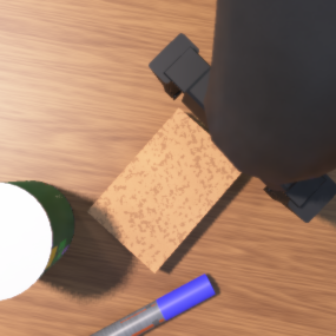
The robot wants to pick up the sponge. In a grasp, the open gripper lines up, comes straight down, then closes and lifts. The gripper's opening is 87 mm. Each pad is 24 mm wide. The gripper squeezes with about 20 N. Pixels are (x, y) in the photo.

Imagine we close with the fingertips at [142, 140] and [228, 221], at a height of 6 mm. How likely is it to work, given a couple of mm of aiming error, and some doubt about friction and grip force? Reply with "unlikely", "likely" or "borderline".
likely
